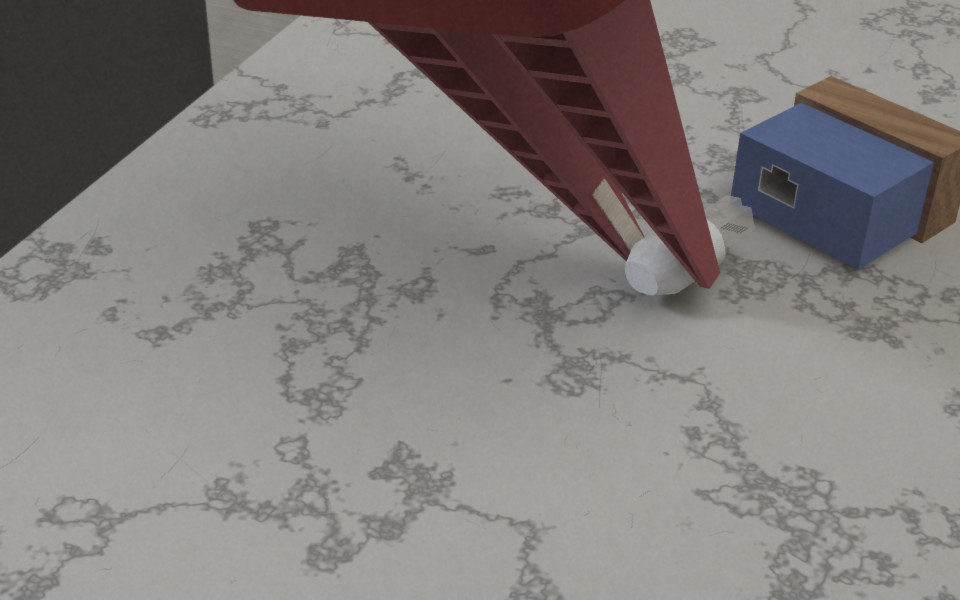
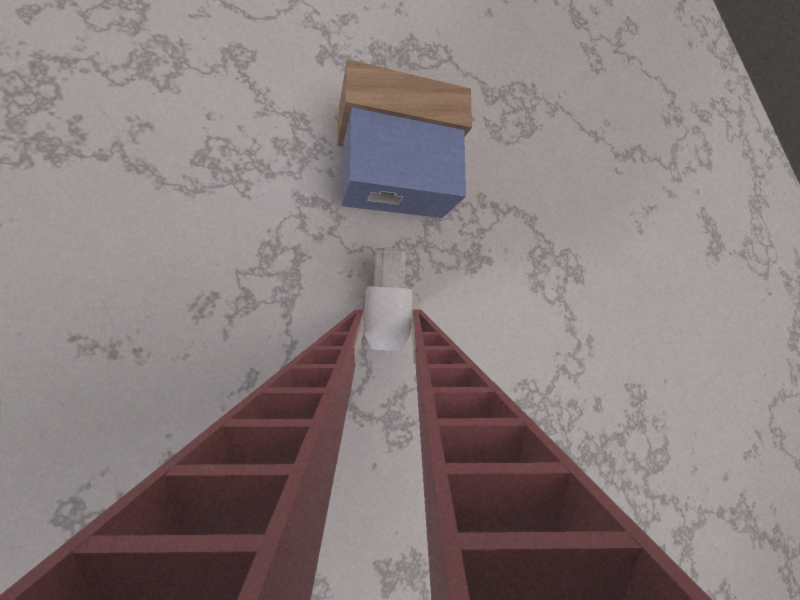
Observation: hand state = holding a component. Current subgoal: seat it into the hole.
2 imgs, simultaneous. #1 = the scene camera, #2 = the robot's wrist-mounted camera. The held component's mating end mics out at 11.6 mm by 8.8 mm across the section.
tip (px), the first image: (737, 213)
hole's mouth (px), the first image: (778, 187)
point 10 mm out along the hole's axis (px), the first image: (755, 199)
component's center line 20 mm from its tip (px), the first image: (688, 246)
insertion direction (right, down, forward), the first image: [0.74, -0.38, 0.56]
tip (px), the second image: (391, 249)
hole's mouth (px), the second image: (385, 198)
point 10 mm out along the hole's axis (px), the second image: (384, 222)
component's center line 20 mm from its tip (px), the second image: (388, 301)
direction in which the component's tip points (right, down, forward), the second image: [0.05, -1.00, 0.04]
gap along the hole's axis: 21.3 mm
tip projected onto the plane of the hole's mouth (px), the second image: (391, 198)
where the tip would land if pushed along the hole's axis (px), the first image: (785, 187)

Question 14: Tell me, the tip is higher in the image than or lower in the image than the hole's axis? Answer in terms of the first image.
lower

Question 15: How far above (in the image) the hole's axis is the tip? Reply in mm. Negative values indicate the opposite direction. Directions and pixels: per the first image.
-1.2

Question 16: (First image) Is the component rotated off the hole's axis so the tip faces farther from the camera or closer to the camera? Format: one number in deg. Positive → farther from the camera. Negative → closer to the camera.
-6

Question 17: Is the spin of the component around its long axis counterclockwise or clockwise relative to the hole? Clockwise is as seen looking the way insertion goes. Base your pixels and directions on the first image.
counterclockwise

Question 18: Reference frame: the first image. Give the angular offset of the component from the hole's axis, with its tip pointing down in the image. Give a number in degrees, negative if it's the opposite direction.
-4

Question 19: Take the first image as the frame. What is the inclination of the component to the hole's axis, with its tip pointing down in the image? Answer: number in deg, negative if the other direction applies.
-4
